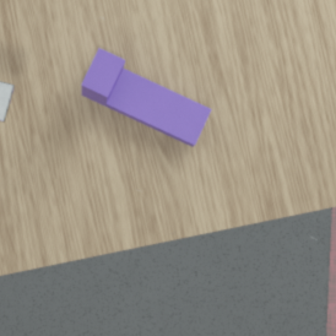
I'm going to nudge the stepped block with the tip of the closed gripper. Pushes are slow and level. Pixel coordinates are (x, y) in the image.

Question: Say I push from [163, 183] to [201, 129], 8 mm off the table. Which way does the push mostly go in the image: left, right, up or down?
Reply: up

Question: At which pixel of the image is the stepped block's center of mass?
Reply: [131, 93]

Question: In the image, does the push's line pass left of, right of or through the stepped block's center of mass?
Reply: Right of it

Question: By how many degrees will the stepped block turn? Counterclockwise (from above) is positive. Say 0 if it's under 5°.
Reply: 18
